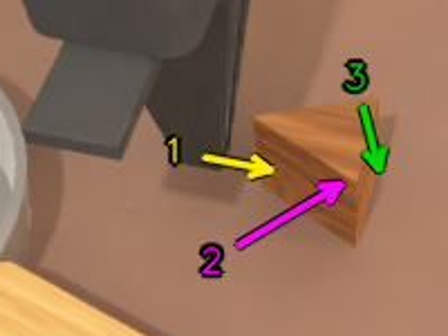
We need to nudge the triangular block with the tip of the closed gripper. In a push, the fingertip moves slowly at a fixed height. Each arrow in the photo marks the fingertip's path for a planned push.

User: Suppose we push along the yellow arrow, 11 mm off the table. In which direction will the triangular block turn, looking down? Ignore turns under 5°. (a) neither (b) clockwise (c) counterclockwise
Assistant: a
